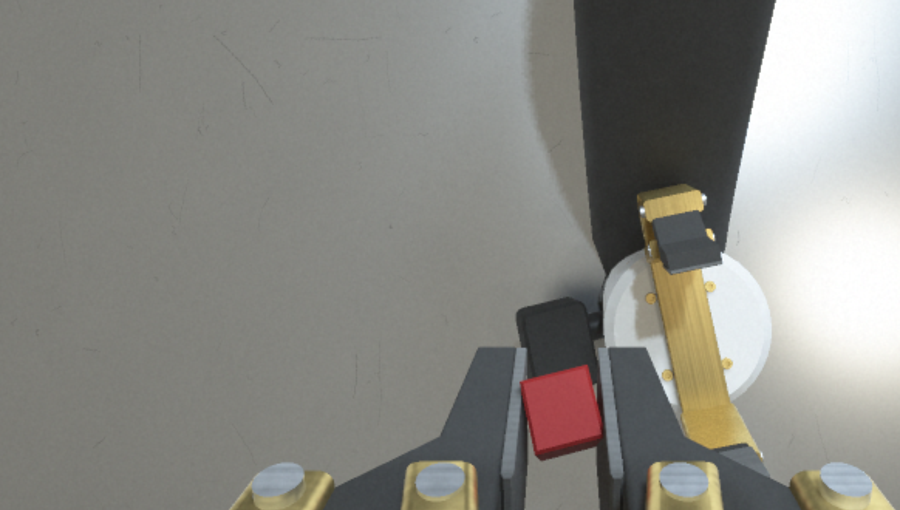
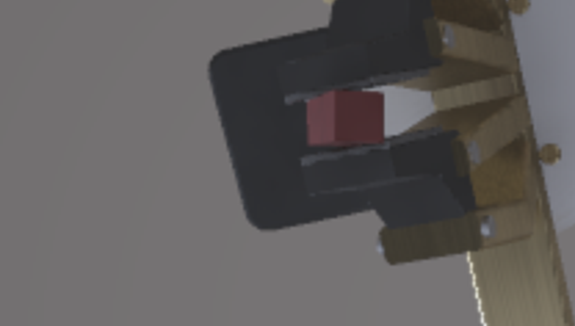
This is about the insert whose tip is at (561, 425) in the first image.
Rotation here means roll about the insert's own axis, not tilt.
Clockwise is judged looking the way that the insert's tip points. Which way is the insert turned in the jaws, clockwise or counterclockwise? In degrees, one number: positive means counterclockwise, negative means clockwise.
+13.6
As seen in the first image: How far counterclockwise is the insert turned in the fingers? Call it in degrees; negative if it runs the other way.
+13.6
